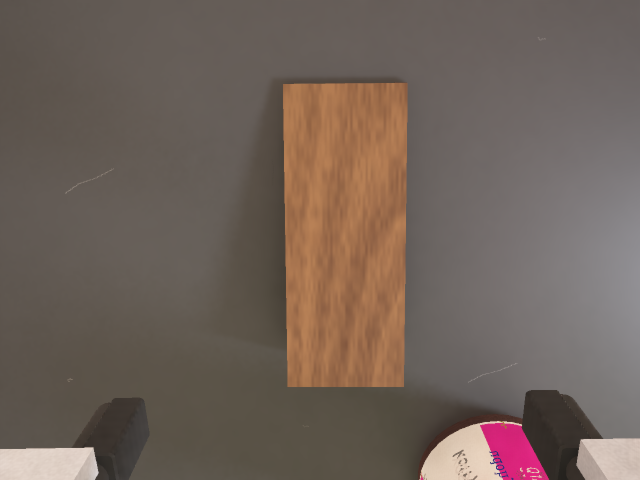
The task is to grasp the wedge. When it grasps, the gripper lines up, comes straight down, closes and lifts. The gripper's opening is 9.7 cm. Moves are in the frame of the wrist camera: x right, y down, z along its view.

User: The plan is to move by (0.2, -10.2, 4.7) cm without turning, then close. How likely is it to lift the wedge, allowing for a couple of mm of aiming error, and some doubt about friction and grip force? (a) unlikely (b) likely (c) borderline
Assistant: a

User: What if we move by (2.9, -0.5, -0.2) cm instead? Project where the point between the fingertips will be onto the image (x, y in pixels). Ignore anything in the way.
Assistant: (446, 396)

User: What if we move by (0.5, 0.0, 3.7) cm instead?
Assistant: (345, 375)
